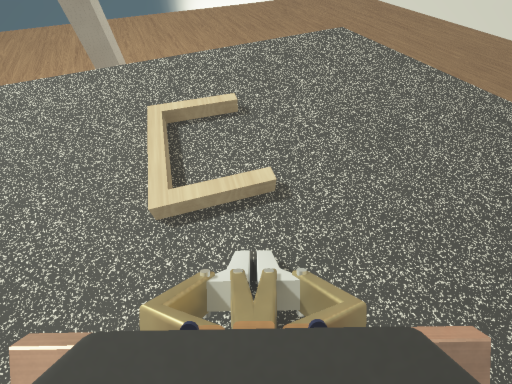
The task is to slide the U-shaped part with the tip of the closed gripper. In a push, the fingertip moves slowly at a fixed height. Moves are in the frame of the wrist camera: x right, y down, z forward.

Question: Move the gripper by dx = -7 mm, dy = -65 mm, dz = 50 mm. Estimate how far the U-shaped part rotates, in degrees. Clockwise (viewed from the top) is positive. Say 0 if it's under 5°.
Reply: -12
